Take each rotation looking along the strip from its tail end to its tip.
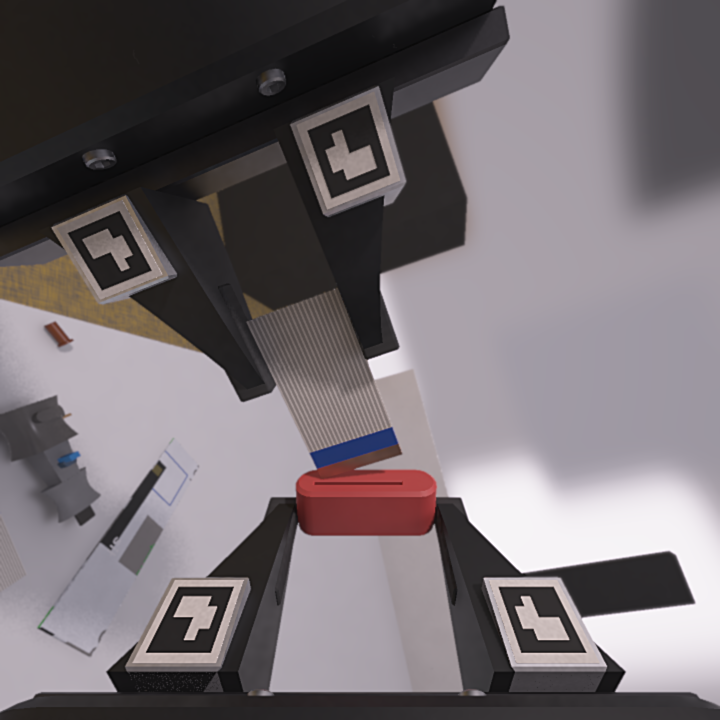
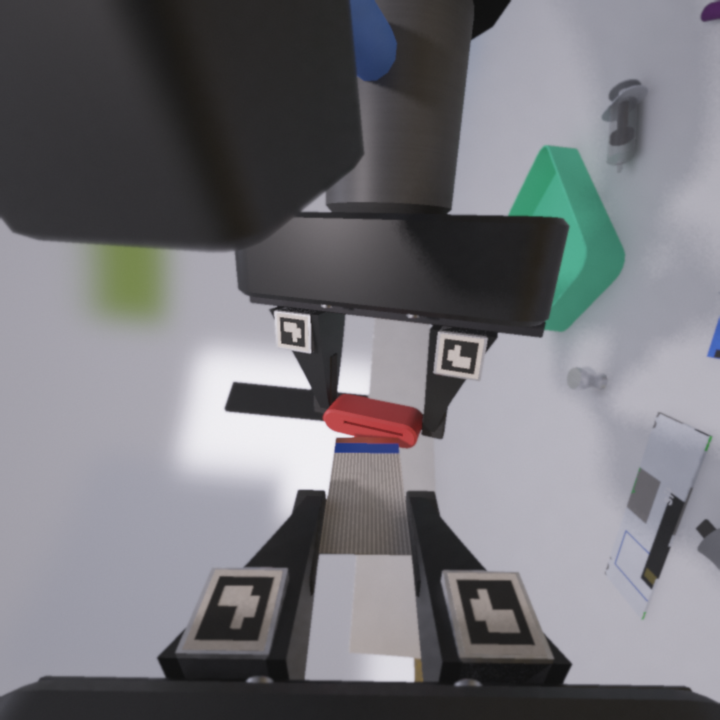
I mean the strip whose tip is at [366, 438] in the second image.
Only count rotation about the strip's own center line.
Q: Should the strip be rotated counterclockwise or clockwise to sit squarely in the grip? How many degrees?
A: 0°
